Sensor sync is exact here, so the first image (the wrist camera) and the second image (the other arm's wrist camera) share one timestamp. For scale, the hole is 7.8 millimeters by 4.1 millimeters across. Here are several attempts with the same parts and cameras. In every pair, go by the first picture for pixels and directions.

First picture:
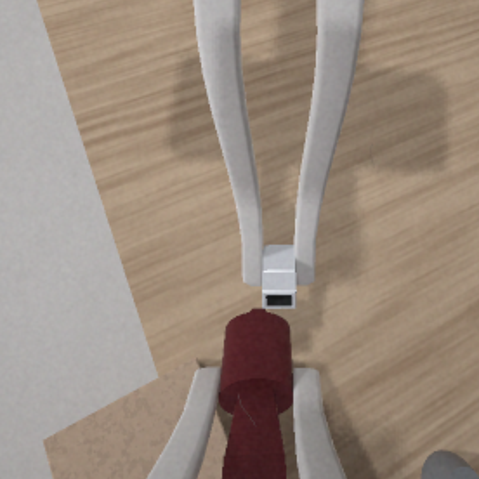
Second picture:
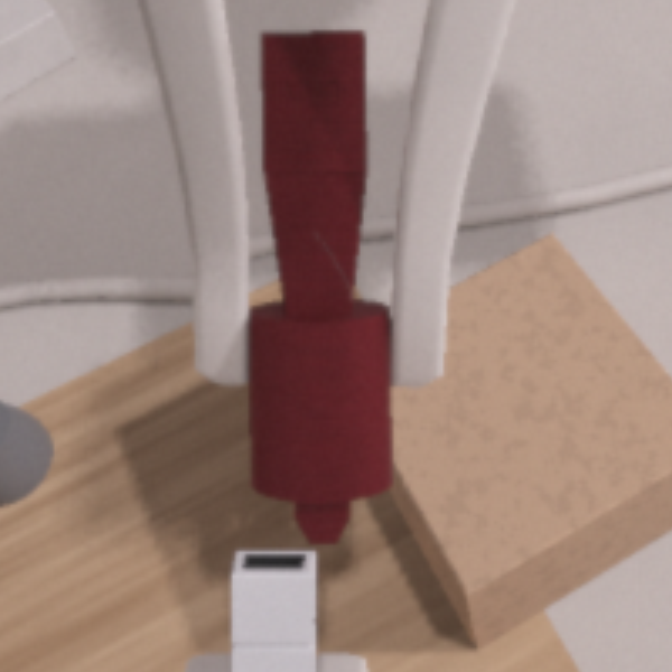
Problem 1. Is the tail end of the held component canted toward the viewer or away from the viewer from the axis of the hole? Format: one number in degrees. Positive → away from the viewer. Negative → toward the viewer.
-0.3
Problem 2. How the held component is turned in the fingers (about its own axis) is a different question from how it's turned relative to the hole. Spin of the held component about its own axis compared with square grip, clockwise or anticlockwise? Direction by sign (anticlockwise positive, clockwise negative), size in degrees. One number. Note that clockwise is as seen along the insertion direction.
0.0
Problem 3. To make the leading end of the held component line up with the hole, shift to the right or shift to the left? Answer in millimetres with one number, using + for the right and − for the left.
+6.2
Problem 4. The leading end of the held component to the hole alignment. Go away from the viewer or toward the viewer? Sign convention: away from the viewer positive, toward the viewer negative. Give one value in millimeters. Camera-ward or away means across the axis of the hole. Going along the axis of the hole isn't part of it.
-2.4
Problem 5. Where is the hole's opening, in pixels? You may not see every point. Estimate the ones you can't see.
[279, 300]

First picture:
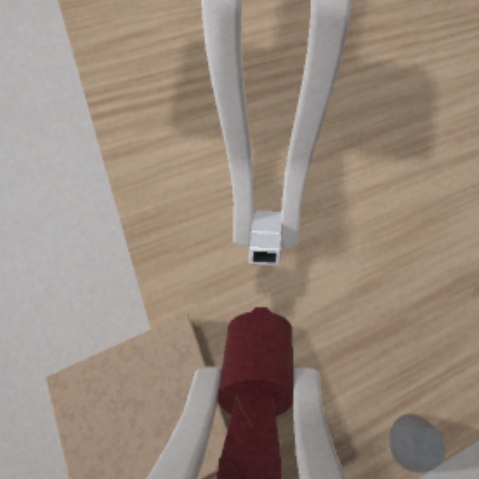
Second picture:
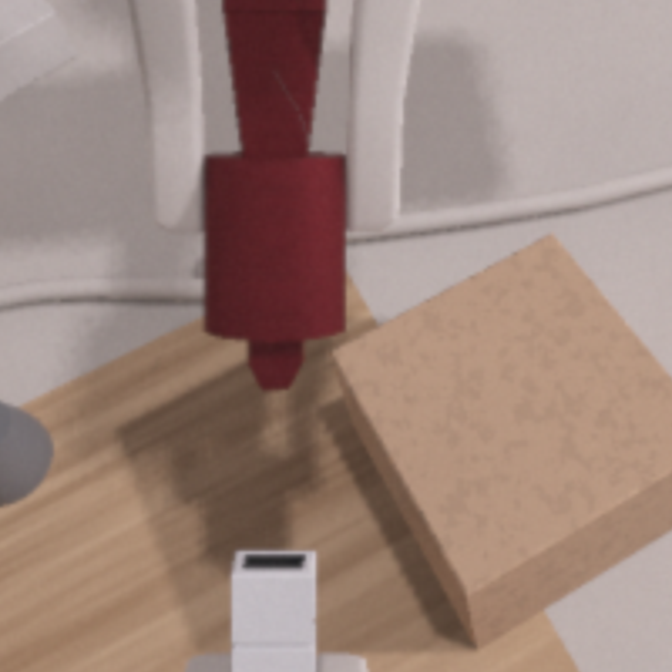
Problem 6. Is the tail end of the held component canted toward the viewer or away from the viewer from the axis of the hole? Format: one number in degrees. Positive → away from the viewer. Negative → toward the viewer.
+0.5
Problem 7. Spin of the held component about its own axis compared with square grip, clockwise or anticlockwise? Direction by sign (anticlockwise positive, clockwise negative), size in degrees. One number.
0.0
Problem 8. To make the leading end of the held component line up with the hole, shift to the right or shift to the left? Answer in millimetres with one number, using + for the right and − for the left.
0.0
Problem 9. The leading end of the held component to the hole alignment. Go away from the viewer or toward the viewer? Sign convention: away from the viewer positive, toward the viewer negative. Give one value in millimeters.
-2.5
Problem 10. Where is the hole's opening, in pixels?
[264, 257]

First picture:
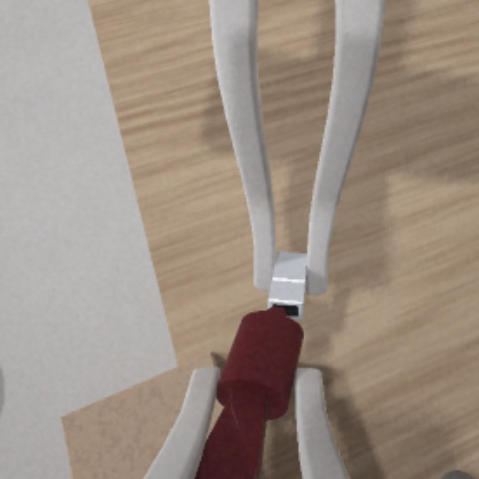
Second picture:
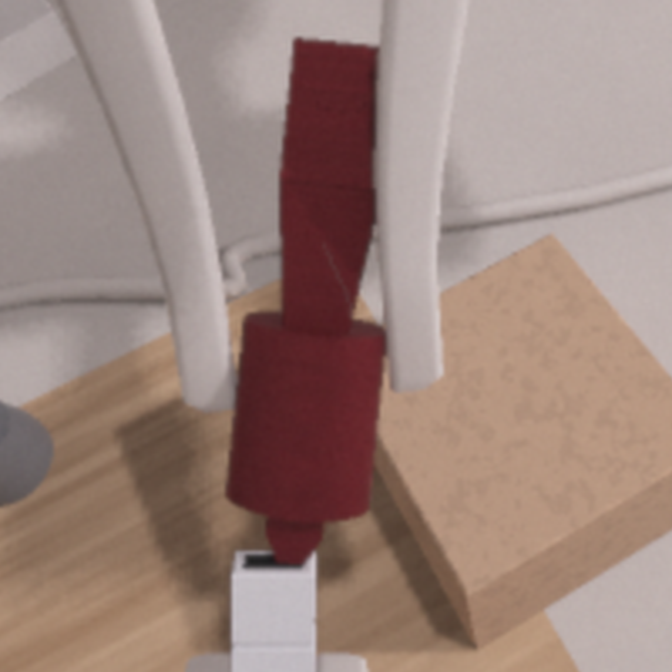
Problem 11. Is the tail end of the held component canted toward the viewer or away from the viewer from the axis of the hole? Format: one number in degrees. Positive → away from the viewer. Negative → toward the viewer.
+1.9
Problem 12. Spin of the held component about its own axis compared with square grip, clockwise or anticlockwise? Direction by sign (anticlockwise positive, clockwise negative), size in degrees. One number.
+0.2
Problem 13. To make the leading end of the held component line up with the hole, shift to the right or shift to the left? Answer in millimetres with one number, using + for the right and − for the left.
+2.2
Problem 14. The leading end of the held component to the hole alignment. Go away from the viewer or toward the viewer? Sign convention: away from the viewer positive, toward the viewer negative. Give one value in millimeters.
+0.3
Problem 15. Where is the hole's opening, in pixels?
[285, 310]
